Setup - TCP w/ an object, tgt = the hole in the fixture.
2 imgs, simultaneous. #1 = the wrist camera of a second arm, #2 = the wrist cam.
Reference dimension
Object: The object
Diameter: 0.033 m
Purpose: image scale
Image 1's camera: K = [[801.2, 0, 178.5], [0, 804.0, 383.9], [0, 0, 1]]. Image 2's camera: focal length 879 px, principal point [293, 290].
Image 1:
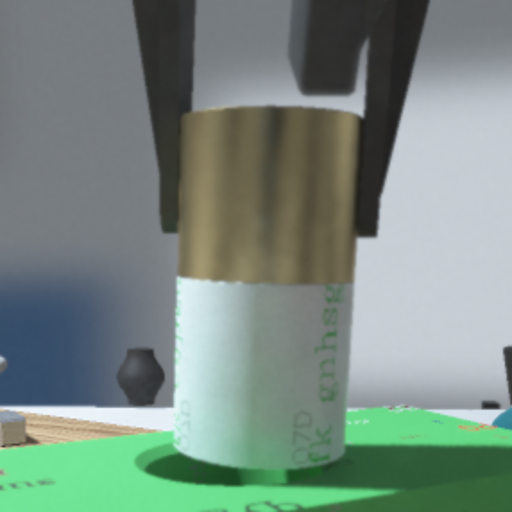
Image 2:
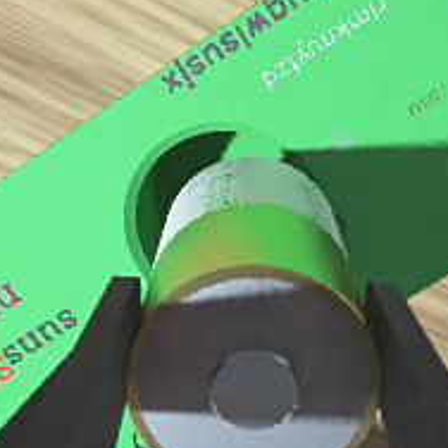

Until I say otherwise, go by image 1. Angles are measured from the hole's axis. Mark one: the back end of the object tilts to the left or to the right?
right
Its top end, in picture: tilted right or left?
right
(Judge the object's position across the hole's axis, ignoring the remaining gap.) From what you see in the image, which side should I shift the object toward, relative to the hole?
The left
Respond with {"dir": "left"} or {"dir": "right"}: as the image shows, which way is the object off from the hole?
{"dir": "right"}
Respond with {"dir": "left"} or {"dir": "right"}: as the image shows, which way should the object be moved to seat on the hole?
{"dir": "left"}
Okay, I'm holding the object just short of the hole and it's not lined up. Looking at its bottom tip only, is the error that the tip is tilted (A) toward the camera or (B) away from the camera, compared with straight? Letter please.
B
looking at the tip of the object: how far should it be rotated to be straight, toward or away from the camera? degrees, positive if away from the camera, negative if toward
-2°
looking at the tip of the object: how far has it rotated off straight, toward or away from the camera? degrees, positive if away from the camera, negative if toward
+2°
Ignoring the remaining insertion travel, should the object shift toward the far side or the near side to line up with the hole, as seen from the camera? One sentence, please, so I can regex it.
It should shift toward the far side.
